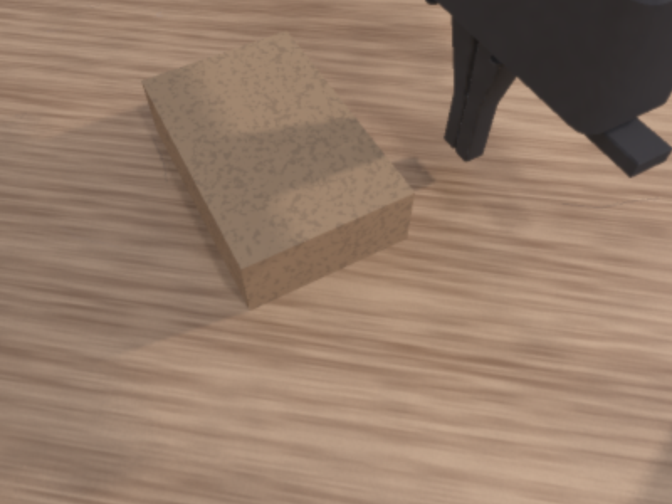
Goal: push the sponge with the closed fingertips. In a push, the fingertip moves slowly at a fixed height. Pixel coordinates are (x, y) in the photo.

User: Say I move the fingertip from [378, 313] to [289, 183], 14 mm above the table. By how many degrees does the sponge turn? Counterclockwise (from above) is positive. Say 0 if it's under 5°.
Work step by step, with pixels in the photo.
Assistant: In the photo, it goes mostly up.
The center of mass is at [270, 157].
The push's line passes through the center of mass.
Pushing up, through the center of mass, slides it with almost no turn.
Answer: 0
